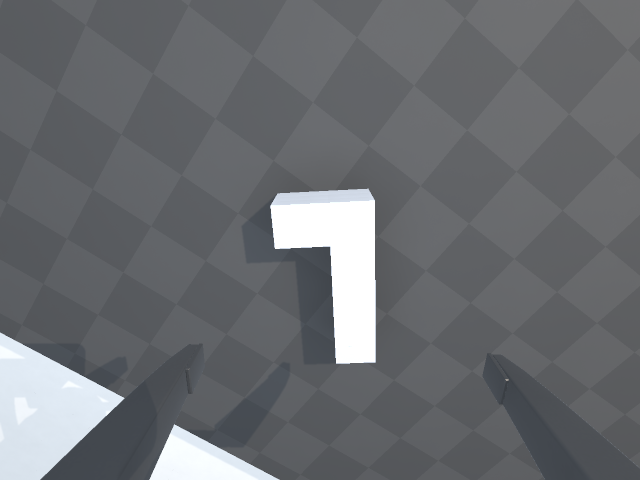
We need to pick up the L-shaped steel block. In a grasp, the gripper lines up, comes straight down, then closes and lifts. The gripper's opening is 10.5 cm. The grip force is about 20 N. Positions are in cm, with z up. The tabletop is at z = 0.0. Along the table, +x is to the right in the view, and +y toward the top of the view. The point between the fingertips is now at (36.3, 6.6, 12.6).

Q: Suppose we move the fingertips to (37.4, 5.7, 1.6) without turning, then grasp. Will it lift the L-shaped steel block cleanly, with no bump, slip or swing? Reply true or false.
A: true

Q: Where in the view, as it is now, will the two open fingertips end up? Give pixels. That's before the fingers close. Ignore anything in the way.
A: (272, 262) and (429, 267)

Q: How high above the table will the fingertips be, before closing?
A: 1.6 cm

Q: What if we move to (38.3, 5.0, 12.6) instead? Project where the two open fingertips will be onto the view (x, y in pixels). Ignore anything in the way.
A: (259, 389) and (530, 398)

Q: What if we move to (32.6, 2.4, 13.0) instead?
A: (119, 446) and (379, 455)
